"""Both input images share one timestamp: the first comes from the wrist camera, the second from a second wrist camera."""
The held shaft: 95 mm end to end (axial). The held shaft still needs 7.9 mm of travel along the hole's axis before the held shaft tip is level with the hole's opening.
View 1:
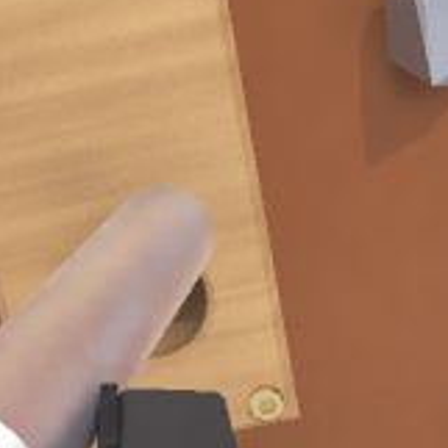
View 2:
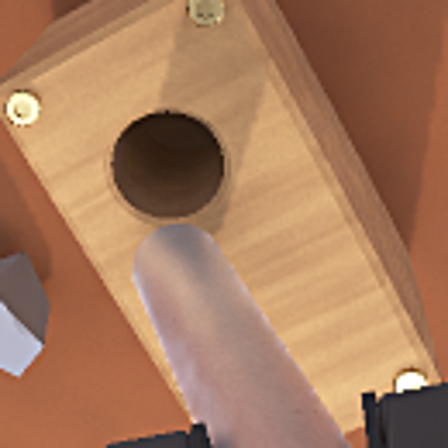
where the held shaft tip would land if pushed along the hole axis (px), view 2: (178, 248)
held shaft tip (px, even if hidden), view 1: (166, 232)
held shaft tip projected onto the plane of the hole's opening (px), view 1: (164, 219)
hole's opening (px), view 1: (148, 306)
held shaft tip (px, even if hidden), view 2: (175, 263)
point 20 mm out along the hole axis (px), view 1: (152, 350)
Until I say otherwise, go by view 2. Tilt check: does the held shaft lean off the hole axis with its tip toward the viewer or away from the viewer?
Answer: away
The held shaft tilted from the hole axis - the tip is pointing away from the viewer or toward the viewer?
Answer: away
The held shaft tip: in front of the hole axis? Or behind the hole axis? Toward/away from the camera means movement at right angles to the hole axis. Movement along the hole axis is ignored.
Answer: behind
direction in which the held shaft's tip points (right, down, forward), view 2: [-0.20, -0.45, 0.87]
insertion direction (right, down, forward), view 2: [0.05, -0.50, 0.86]
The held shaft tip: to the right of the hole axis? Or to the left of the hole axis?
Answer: right
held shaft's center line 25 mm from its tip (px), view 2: (202, 313)
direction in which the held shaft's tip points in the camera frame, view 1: [0.27, -0.41, 0.87]
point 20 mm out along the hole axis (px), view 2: (157, 202)
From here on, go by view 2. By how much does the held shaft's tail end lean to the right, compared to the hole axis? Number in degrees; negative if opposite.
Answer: 13
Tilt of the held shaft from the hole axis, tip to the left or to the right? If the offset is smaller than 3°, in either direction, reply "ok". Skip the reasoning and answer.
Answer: left
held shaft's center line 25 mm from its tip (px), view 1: (131, 277)
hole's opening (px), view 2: (167, 167)
